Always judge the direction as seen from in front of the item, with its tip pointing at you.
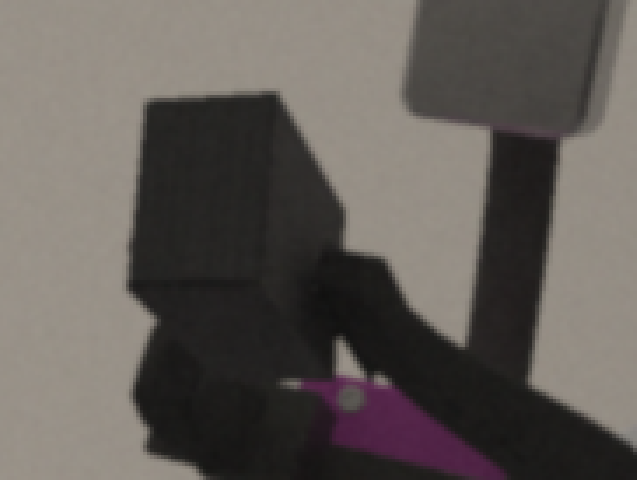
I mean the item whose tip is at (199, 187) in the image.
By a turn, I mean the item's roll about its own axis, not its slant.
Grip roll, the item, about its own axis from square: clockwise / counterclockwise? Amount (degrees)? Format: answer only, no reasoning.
Counterclockwise, 13°

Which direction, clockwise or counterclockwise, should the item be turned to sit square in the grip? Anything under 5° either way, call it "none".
Clockwise
